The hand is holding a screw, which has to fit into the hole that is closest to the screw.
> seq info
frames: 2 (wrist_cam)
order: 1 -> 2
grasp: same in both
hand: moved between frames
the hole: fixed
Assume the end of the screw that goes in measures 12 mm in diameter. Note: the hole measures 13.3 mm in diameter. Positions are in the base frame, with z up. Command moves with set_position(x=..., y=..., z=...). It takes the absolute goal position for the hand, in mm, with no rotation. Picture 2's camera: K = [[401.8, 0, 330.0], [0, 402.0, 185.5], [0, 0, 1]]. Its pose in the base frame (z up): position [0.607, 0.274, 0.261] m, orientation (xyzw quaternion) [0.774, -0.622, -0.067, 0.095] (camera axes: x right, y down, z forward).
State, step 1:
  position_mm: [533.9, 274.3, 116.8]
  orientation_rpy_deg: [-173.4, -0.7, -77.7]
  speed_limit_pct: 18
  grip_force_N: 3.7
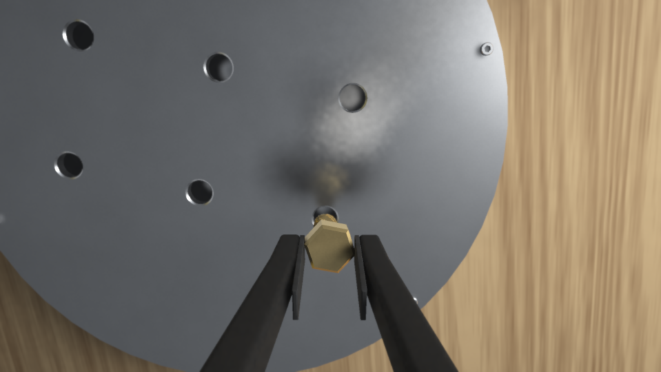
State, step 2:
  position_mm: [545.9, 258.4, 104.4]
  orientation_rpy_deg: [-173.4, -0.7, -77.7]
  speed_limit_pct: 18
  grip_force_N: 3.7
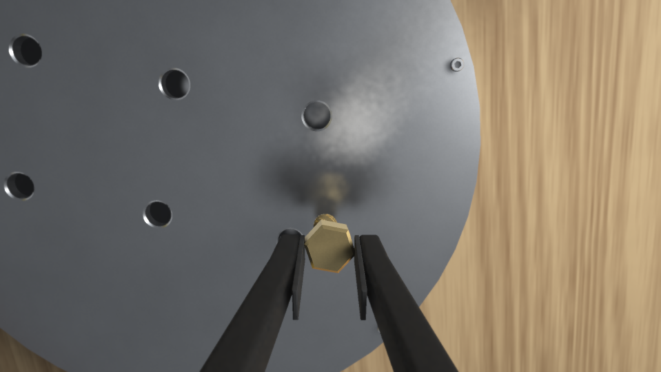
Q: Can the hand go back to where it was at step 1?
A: set_position(x=533.9, y=274.3, z=116.8)
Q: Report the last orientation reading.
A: [-173.4, -0.7, -77.7]
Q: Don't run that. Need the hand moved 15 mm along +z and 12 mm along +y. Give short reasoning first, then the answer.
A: Now at [545.9, 258.4, 104.4]
Move by [0.0, 12.0, 15.0]
x: 545.9 + 0.0 = 545.9
y: 258.4 + 12.0 = 270.4
z: 104.4 + 15.0 = 119.4
Answer: set_position(x=545.9, y=270.4, z=119.4)
